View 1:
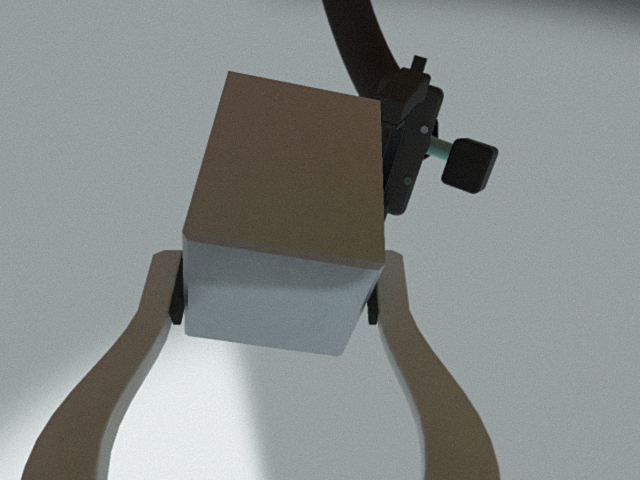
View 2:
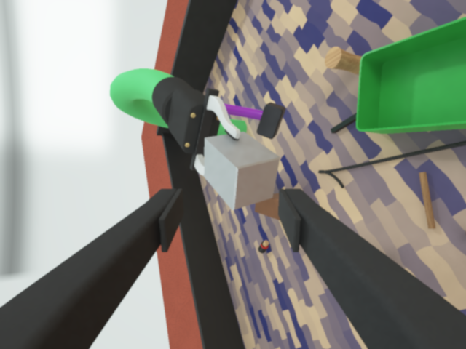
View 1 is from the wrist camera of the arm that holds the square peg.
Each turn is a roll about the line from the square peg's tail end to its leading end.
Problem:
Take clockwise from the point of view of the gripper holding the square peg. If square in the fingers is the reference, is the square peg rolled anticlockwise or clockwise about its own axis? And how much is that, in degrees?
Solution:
clockwise, 10.9 deg
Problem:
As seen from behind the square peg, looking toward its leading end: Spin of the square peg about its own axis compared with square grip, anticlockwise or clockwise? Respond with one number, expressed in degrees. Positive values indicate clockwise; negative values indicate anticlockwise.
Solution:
10.9
